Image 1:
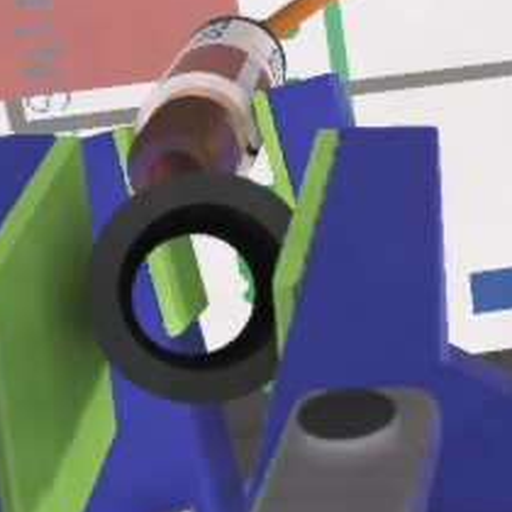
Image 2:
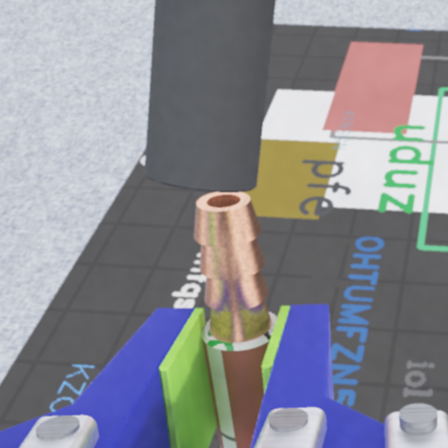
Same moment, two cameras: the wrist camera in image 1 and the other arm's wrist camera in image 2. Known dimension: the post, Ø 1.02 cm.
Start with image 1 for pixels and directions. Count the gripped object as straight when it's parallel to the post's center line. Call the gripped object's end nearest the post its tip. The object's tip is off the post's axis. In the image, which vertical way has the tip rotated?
Down

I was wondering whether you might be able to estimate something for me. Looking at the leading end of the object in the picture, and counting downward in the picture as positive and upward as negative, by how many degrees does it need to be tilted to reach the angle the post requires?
-15°

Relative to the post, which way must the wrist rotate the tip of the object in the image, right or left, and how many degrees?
Right, 6 degrees

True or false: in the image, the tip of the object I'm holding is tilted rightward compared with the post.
False

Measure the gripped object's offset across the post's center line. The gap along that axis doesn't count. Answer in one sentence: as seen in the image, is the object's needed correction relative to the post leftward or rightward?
Its needed correction is leftward.

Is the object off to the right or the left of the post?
It's off to the right.

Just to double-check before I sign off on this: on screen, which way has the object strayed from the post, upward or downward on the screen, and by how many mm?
Downward, 9 mm

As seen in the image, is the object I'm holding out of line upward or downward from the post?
downward

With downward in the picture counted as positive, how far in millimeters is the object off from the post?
+9 mm
